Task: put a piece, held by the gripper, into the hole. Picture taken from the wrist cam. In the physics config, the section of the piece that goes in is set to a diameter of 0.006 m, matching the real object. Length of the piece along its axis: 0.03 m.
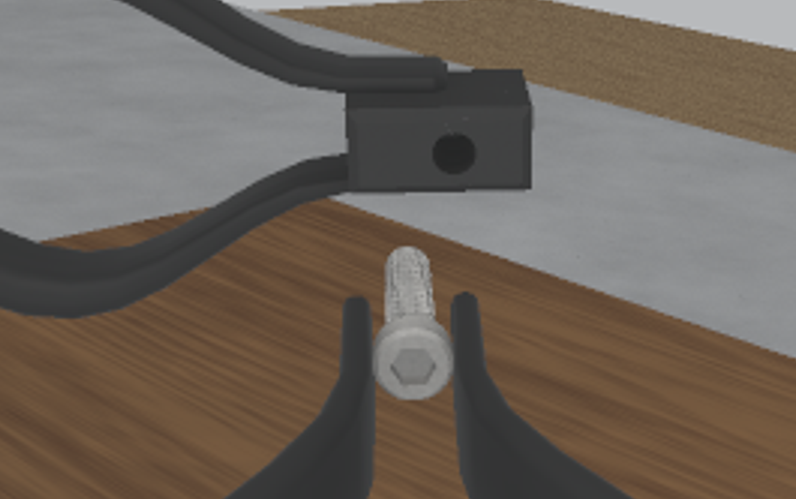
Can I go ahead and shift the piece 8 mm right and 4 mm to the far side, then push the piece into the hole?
Not yet. Swing the piece's tail end 3° to the far side, pivoting on its tip. Then make that move, and guide it straight in.
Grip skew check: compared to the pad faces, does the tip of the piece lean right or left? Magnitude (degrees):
Left, 1°
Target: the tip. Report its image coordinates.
(407, 266)
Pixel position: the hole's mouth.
(454, 153)
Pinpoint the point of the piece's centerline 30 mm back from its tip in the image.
(413, 365)
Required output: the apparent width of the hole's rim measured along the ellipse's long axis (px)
44 px
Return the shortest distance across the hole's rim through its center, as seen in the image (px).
41 px
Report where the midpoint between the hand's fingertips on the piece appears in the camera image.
(412, 342)
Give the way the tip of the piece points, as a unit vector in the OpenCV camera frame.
[-0.13, -0.41, 0.90]
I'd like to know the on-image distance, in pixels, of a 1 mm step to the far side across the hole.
5.5
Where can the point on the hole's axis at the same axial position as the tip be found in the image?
(471, 290)
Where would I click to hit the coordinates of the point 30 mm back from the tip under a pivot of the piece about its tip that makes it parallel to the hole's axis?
(411, 375)
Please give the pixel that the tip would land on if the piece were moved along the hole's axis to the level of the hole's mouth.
(403, 132)
